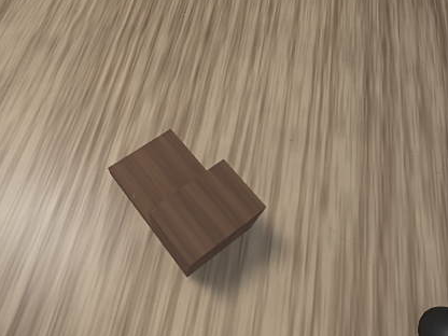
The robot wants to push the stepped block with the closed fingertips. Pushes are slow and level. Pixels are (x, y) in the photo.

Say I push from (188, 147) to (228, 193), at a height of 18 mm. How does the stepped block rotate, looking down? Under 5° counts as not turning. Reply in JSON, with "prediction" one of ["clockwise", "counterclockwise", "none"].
{"prediction": "clockwise"}
